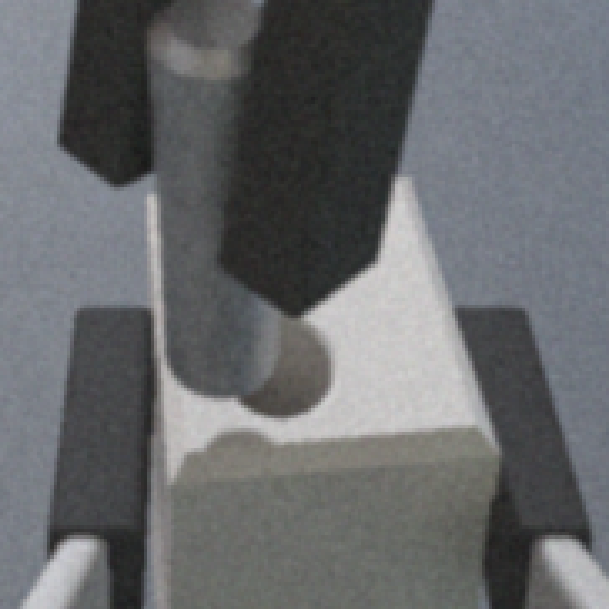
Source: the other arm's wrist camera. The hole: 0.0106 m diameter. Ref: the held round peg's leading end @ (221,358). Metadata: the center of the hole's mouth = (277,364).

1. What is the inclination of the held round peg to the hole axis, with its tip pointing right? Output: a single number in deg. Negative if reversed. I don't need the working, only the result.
1
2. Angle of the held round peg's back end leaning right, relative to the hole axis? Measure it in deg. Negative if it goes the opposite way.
-1
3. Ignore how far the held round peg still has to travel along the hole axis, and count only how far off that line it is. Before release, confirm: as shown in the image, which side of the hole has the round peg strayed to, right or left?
Left
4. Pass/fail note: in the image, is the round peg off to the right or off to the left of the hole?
Off to the left
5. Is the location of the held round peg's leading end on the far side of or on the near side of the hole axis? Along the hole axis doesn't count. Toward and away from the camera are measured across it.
Near side
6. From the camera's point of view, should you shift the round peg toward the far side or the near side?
The far side
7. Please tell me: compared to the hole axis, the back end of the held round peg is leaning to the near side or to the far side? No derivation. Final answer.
Near side
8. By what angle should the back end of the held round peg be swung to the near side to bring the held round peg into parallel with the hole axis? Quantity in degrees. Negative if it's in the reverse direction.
-2
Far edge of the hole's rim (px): (277,317)
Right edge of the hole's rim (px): (333,367)
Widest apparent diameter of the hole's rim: 113 px
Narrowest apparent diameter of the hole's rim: 97 px
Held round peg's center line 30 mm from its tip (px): (215,104)
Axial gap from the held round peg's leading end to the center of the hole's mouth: 5 mm
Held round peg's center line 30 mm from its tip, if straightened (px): (225,96)
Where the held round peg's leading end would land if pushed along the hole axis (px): (221,393)
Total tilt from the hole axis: 2 degrees
